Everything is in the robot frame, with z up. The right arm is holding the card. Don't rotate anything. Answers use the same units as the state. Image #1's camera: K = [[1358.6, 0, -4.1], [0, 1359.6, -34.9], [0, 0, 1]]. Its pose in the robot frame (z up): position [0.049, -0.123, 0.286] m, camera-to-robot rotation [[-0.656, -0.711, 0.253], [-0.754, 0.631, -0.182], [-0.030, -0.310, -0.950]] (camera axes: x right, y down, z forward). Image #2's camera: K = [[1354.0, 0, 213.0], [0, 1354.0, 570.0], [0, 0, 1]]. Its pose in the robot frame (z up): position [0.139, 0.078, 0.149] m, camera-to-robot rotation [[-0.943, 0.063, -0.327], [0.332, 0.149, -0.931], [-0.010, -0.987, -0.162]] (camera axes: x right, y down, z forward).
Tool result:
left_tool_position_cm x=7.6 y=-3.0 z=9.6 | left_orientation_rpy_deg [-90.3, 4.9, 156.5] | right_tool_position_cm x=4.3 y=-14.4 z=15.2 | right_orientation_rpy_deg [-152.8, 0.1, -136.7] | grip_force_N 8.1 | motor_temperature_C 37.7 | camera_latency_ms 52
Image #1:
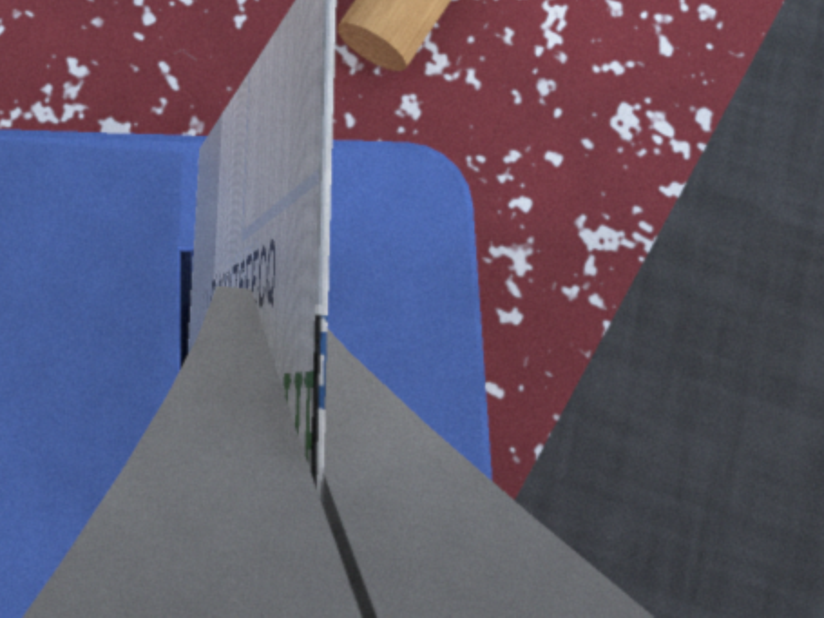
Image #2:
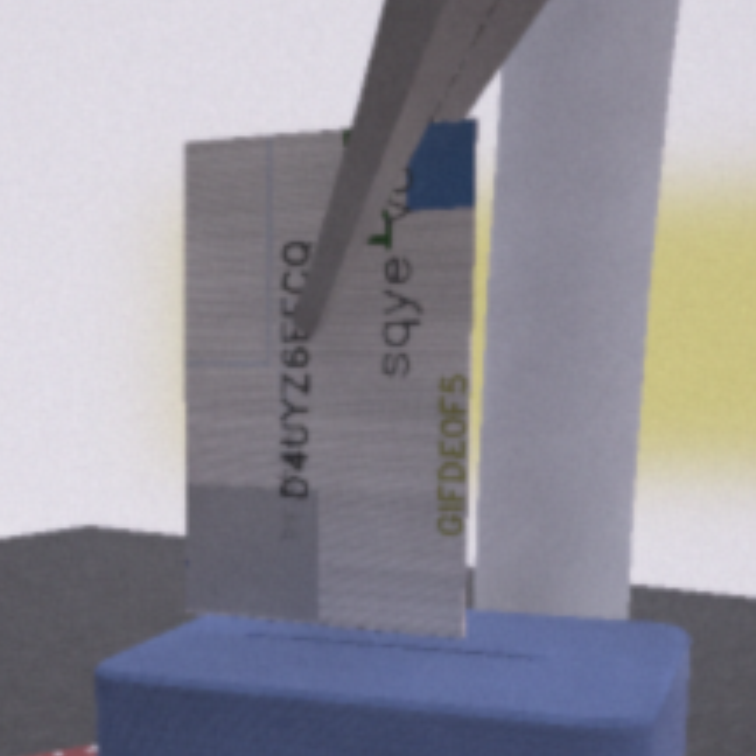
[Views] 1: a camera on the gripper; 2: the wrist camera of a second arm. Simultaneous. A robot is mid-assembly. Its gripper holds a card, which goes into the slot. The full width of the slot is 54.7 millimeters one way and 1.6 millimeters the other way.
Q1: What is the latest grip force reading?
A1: 8.1 N
